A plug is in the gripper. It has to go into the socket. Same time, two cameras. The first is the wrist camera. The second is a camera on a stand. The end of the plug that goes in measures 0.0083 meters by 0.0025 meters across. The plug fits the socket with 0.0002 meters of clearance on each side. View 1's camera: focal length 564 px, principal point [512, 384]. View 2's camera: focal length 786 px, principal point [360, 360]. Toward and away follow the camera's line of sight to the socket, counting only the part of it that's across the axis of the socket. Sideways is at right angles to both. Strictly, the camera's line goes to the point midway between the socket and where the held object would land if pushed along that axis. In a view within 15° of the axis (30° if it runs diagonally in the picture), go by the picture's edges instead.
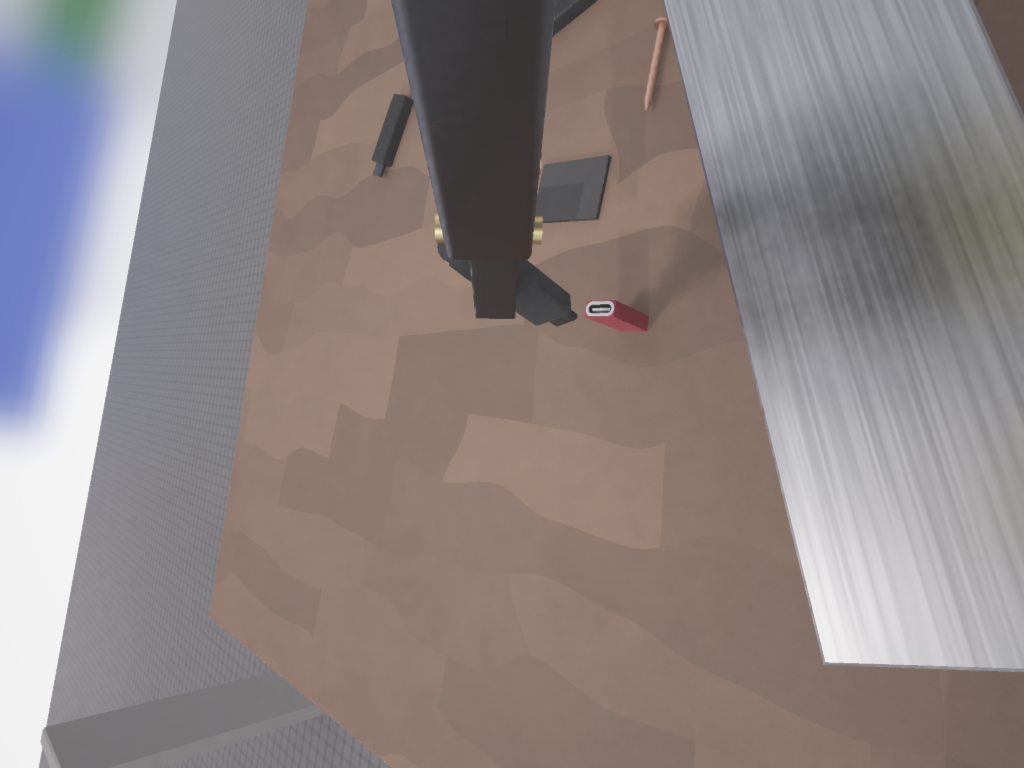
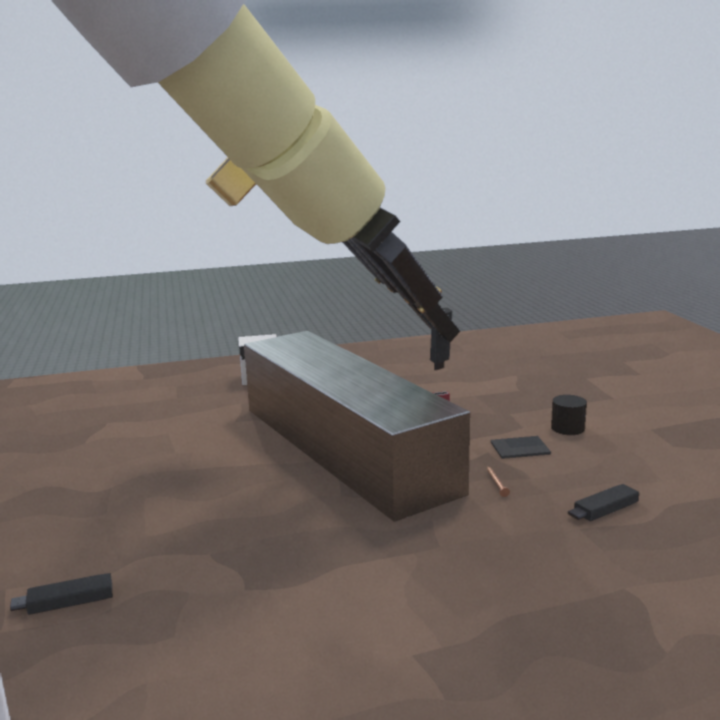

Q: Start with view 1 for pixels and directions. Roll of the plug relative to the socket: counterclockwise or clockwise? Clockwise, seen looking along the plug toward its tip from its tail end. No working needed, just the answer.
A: counterclockwise
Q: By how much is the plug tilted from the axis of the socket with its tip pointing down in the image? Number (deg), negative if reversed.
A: 10
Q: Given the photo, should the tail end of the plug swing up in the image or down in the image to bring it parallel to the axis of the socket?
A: down
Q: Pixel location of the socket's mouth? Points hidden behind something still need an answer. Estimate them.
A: [599, 308]
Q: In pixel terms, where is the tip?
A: [566, 320]
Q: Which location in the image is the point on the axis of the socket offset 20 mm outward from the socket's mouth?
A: [562, 292]
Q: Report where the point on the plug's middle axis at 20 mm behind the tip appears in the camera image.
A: [526, 290]
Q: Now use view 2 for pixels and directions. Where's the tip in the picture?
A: [439, 368]
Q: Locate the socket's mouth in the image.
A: [440, 393]
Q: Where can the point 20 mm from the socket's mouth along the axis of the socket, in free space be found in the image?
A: [440, 365]
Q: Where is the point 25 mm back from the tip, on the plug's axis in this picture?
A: [440, 336]
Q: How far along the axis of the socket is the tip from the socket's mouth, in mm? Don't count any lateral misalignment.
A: 15.1 mm
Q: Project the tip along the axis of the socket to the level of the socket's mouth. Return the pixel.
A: [439, 389]
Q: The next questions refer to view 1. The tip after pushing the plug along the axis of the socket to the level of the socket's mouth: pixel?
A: [594, 330]
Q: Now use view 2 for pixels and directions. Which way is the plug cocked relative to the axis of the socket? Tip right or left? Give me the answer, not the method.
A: left
